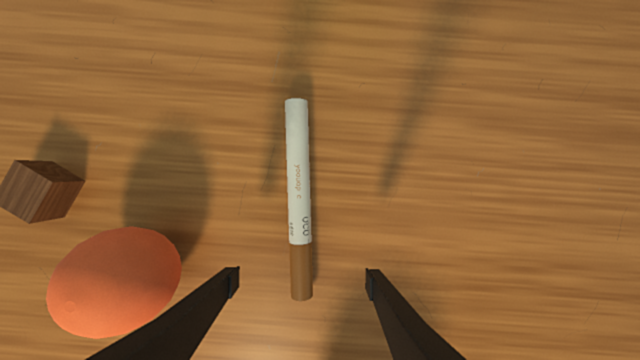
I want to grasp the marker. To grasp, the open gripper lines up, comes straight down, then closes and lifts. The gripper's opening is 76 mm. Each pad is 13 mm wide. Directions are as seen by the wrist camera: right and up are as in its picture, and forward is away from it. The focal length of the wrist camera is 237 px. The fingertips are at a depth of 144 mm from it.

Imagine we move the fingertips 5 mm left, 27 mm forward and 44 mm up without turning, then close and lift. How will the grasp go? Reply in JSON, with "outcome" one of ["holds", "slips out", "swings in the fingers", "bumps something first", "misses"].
{"outcome": "holds"}

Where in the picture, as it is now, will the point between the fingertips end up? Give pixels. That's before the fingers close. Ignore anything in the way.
(298, 200)

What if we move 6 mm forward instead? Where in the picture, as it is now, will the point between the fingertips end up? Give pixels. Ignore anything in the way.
(303, 274)

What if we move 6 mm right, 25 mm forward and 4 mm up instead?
(314, 257)

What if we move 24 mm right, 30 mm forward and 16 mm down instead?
(337, 281)
